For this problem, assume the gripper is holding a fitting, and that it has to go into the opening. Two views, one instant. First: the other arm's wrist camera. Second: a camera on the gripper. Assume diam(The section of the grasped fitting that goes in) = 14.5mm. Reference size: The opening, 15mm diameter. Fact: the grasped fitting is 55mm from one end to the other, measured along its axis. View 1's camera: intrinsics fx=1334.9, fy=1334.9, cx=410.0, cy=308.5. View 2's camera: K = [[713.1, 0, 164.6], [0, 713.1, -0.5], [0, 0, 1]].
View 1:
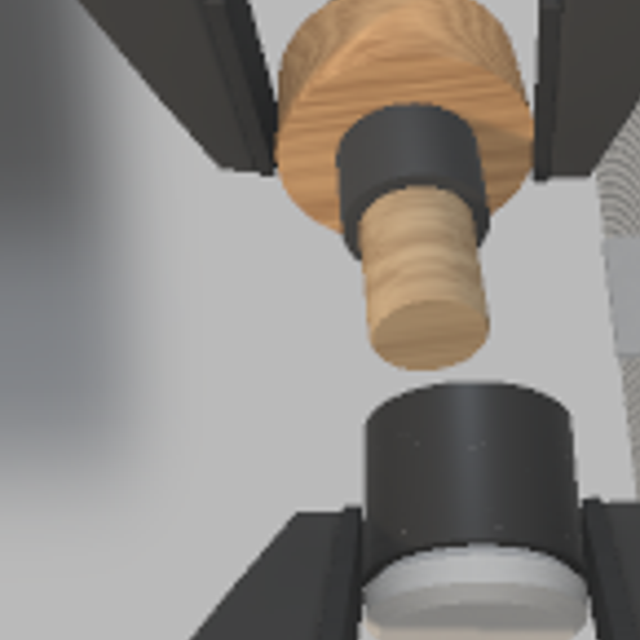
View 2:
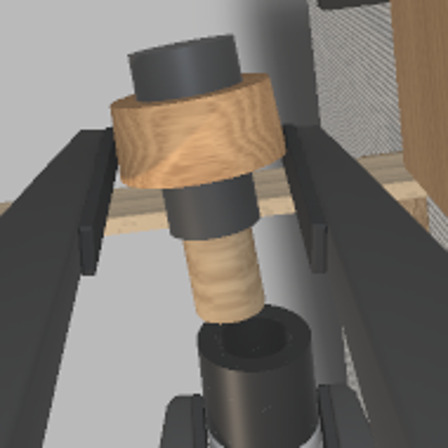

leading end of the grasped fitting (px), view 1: (430, 336)
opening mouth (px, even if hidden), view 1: (468, 429)
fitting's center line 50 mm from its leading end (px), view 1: (395, 58)
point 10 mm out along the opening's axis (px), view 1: (465, 356)
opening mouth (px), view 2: (253, 335)
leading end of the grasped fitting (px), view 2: (231, 307)
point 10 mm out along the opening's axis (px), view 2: (248, 291)
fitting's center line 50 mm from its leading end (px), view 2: (185, 68)
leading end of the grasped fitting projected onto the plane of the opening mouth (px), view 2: (235, 351)
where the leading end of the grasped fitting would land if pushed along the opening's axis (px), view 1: (432, 411)
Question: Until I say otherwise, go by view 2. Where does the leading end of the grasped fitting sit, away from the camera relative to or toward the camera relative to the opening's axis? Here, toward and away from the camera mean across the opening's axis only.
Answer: toward
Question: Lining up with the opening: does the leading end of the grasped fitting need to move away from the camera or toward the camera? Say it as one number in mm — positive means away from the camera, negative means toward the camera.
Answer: 5.3
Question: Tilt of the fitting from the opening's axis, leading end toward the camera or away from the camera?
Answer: toward
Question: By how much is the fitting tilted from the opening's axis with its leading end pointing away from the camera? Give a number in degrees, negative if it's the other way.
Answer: -7.2
